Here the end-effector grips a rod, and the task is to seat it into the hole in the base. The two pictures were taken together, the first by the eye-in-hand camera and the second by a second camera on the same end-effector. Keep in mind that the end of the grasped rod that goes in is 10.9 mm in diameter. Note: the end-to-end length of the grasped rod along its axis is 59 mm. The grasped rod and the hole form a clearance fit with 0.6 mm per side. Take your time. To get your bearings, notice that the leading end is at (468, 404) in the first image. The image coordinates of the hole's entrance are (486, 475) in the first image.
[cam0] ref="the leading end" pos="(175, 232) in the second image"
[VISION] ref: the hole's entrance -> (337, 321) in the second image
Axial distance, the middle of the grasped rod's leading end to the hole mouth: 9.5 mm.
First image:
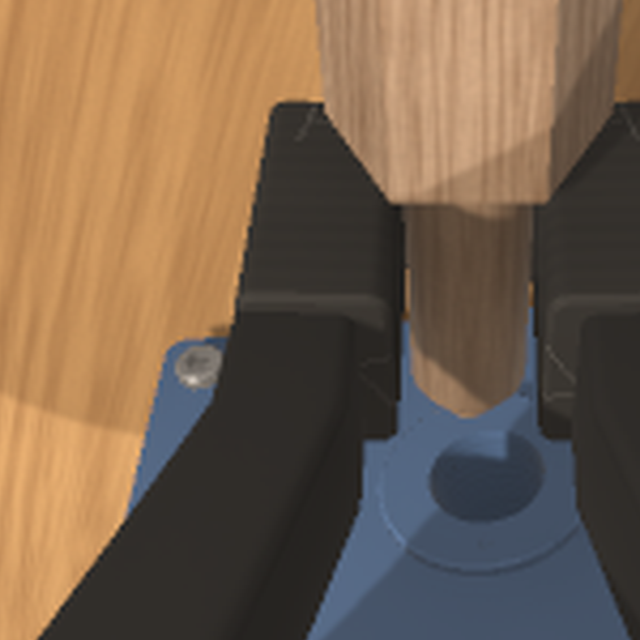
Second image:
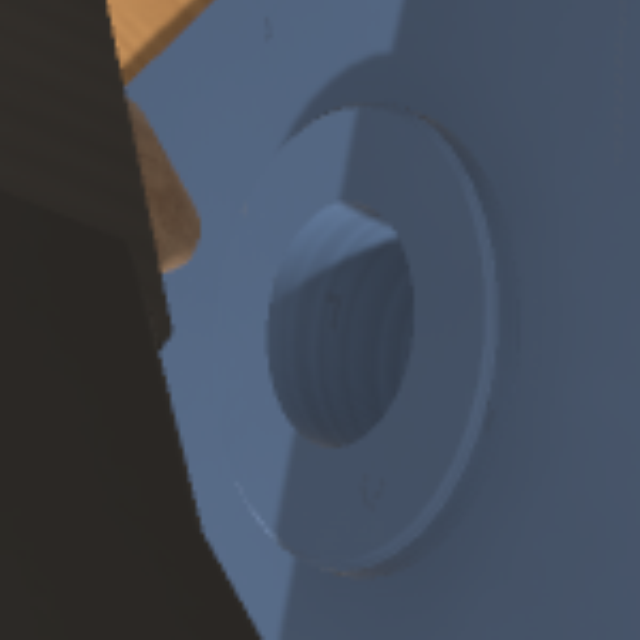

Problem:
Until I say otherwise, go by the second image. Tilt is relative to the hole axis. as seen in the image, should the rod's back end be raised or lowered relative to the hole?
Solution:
it should be lowered.
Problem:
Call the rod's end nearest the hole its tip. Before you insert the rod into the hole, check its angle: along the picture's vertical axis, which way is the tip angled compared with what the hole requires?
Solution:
Down
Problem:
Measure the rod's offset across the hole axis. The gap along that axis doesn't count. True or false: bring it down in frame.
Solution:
True
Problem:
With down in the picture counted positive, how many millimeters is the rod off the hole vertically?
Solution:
-1.7 mm
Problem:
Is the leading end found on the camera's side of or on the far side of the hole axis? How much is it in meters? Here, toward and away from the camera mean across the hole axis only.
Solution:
Far side, 0.0015 m
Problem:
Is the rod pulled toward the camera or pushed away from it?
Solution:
pushed
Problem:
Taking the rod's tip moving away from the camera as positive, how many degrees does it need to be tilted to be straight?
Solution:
-10.2°
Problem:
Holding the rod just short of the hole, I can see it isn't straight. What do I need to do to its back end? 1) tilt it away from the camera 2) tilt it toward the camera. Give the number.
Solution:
1
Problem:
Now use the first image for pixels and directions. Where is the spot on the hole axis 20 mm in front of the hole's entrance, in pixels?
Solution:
(451, 353)
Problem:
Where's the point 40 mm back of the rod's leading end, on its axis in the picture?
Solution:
(468, 106)
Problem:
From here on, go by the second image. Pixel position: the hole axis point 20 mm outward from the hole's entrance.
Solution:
(8, 214)
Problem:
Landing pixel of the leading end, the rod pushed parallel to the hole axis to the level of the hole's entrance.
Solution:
(325, 282)
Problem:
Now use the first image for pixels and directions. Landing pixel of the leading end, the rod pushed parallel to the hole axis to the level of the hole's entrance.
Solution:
(484, 458)
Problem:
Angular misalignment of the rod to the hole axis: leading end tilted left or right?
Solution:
Left
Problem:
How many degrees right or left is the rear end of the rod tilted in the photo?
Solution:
9.0° right.
